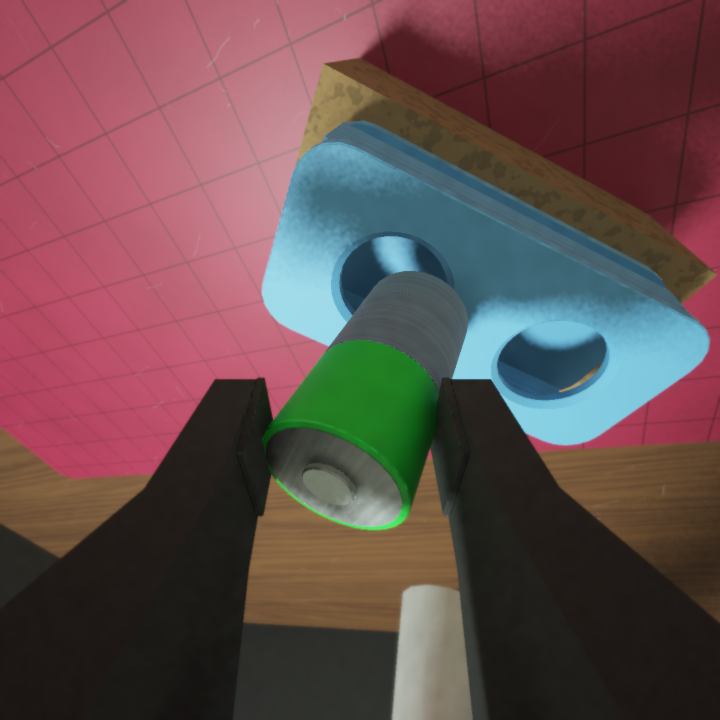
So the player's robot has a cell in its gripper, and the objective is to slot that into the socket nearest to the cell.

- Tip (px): (415, 318)
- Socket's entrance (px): (391, 292)
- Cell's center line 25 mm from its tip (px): (382, 381)
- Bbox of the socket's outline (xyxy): [337, 239, 446, 336]
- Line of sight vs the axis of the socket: 30 degrees
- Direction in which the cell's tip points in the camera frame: [0.37, -0.59, 0.72]
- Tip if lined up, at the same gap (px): (389, 300)
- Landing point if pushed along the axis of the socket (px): (416, 310)
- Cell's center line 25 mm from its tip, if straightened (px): (406, 386)

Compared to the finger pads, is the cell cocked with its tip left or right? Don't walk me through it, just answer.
Right

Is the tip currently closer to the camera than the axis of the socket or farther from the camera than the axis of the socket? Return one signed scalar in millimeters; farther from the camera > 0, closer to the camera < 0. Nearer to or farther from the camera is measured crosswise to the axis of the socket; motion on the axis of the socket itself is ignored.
3.9

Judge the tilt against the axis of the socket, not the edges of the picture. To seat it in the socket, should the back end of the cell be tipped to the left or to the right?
right

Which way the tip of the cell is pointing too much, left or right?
It points too much to the right.
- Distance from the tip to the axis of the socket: 8.2 mm
